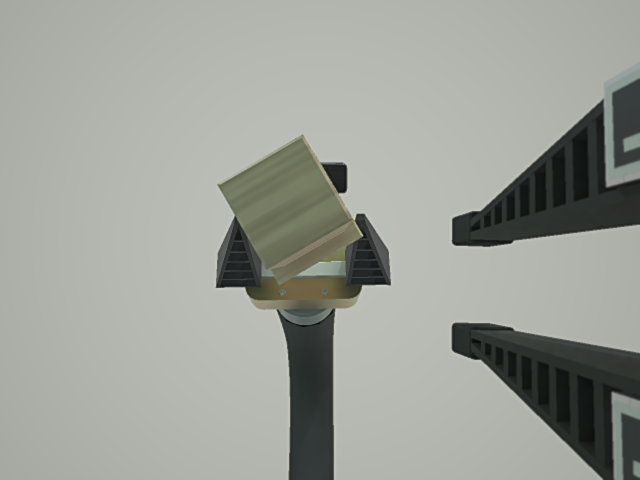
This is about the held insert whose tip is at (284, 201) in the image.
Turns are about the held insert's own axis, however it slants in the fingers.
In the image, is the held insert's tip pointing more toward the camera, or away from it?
Toward
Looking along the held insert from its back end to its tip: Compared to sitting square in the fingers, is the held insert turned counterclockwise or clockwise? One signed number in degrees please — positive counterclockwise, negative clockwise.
-29
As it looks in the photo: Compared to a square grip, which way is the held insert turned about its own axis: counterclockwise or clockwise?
Counterclockwise
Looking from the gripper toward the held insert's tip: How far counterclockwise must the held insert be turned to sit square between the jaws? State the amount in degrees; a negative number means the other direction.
29
